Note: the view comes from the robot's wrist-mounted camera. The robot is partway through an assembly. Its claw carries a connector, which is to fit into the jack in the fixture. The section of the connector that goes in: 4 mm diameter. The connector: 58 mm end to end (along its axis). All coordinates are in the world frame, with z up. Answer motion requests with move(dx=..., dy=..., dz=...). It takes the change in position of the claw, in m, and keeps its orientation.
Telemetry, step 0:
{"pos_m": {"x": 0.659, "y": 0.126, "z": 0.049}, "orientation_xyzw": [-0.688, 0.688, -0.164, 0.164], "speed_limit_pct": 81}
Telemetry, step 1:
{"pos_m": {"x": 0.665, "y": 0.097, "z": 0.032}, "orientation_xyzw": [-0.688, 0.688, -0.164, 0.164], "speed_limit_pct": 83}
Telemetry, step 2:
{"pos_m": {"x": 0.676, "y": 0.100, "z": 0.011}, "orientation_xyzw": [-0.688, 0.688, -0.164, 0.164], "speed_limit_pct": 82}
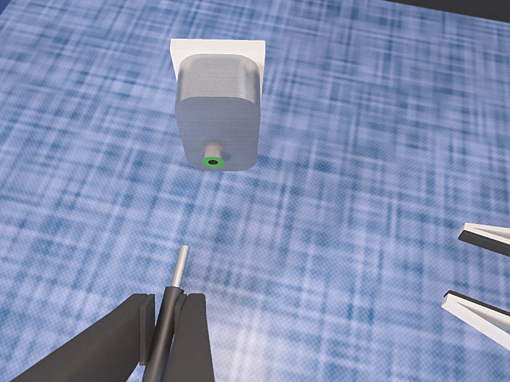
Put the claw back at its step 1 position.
move(dx=-0.011, dy=-0.003, dz=0.021)
